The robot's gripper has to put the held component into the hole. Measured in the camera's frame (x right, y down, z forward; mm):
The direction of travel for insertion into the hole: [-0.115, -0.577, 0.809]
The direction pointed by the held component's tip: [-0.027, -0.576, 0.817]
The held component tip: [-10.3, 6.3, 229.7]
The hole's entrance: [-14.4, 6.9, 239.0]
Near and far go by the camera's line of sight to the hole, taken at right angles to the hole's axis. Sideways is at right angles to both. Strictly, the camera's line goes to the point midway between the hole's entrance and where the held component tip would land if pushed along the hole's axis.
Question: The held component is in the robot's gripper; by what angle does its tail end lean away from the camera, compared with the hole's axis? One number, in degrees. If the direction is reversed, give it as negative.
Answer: -0.7
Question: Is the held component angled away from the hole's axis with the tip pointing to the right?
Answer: yes
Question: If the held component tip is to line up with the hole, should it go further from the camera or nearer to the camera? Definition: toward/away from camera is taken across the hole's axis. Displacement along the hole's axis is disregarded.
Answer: further
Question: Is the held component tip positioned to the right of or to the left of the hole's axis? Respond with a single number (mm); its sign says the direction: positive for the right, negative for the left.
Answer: 3.6
